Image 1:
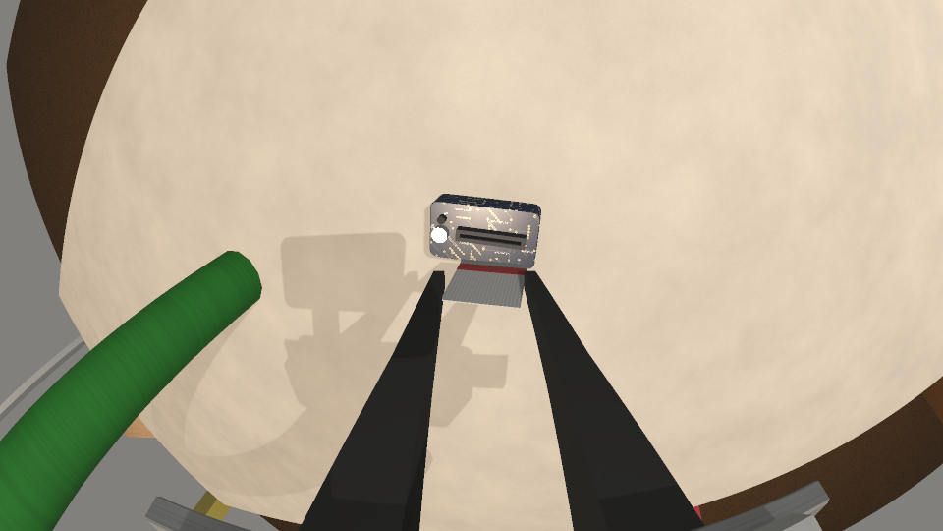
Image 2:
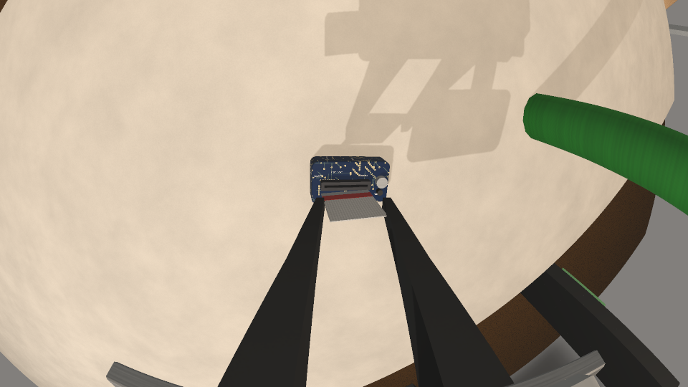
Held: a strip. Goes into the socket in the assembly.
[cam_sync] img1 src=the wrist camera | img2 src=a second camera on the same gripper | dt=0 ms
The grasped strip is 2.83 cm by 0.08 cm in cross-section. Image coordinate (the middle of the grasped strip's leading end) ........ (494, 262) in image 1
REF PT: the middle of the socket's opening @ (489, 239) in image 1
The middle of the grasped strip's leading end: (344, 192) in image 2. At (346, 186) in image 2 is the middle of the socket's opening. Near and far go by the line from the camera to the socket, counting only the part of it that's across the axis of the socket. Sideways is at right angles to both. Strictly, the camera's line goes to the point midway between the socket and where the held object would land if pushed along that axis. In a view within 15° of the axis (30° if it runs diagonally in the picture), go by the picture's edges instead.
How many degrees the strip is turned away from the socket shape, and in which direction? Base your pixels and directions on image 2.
3.4° counterclockwise

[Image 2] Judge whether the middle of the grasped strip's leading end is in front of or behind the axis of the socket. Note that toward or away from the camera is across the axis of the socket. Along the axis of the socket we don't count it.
In front

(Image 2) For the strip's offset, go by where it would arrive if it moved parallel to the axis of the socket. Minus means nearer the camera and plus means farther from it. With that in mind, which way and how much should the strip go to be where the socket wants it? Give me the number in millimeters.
+5.1 mm

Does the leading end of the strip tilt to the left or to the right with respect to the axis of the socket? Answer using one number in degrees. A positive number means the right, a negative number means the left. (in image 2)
0.0

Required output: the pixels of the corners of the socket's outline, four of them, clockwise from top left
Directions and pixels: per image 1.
(460, 234), (520, 242), (520, 245), (460, 237)

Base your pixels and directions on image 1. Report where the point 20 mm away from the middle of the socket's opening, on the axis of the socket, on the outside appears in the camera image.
(482, 257)

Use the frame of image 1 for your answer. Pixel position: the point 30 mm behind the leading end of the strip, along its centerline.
(481, 298)

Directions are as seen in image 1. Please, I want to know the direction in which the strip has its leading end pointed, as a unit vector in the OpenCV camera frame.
[0.20, -0.43, 0.88]

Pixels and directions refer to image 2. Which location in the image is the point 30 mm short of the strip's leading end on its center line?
(357, 215)

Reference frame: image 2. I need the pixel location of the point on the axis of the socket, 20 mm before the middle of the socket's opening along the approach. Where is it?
(353, 198)

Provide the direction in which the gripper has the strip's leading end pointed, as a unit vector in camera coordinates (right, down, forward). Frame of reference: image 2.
[-0.20, -0.38, 0.90]

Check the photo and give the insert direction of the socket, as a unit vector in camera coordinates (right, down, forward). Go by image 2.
[-0.20, -0.38, 0.90]

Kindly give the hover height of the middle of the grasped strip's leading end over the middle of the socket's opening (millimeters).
17.3 mm

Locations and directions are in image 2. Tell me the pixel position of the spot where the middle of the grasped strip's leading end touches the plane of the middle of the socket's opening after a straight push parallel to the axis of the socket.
(339, 182)

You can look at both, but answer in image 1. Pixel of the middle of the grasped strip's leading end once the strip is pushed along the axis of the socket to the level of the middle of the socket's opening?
(499, 247)
